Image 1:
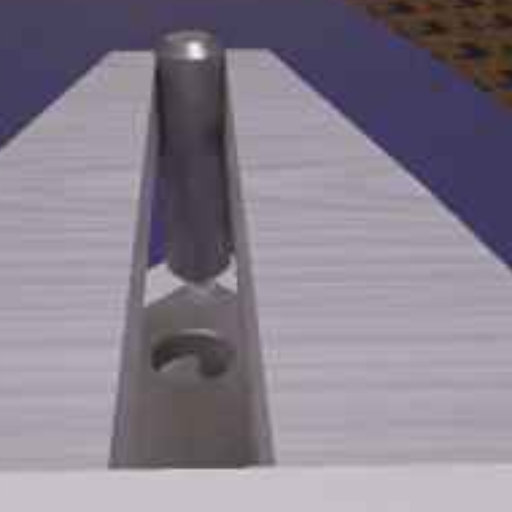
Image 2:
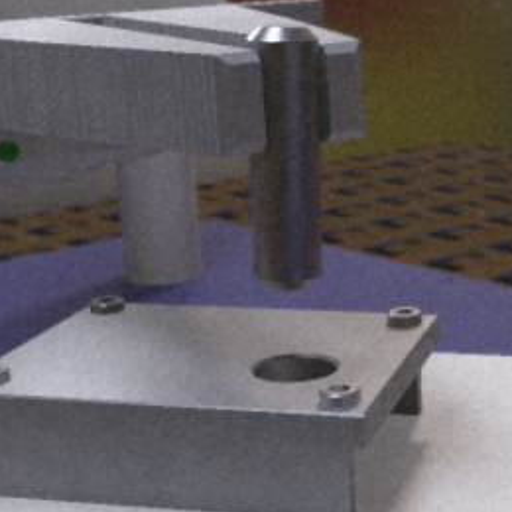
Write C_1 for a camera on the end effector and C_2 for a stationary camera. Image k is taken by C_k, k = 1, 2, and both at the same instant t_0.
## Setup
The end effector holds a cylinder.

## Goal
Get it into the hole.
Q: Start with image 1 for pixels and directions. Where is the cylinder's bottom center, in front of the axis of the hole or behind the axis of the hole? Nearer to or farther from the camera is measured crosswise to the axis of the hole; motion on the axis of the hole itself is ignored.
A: Behind
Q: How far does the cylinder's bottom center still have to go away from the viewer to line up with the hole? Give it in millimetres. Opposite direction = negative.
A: -1.6
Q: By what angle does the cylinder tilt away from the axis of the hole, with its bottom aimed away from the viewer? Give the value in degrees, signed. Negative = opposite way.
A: -1.4
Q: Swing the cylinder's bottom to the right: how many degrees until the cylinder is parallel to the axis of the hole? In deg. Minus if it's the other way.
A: -1.2
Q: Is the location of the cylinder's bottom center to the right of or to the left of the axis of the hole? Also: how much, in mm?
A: Right, 1.4 mm
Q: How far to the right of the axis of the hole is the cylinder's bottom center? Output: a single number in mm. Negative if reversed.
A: 1.4
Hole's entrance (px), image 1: (193, 354)
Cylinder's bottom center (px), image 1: (199, 272)
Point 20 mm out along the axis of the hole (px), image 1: (190, 252)
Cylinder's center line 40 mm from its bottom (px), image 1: (188, 51)
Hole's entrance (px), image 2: (295, 367)
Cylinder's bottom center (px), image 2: (288, 284)
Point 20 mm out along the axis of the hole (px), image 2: (289, 252)
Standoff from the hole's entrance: 15.1 mm
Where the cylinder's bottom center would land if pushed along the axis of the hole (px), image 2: (292, 371)
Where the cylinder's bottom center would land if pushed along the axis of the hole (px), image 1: (201, 348)
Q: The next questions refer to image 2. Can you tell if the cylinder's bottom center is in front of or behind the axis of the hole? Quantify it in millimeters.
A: In front, 2.0 mm
